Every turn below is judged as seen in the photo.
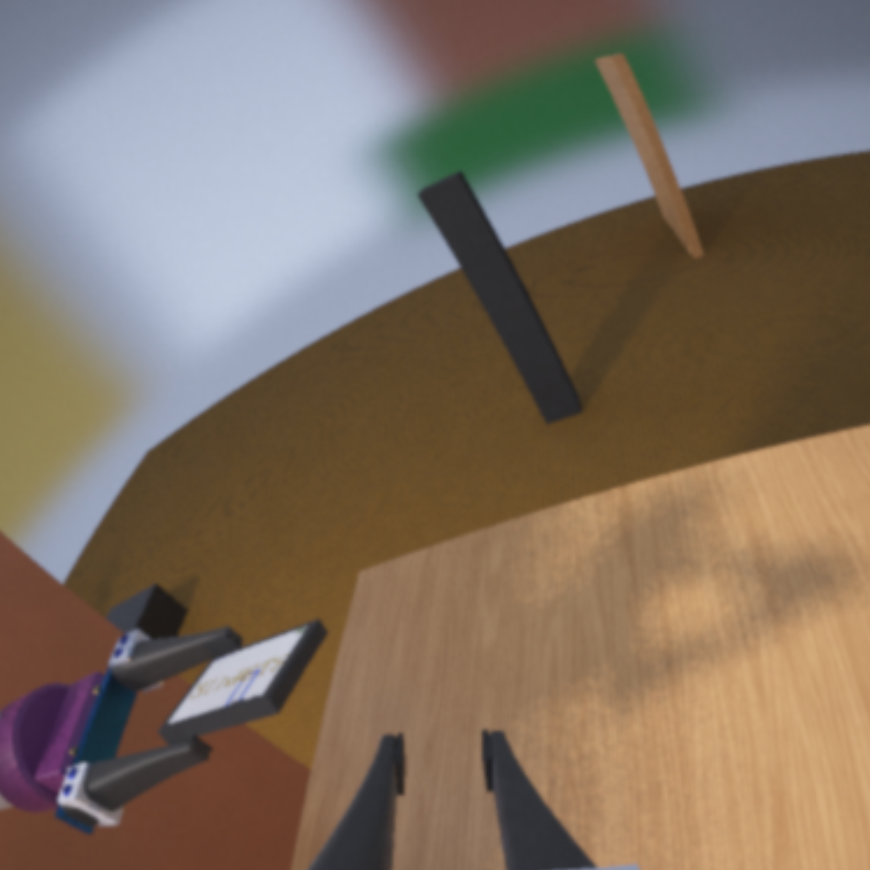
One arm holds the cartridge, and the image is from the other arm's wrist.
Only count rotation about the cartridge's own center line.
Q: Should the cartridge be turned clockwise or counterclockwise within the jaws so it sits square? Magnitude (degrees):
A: 18 deg counterclockwise
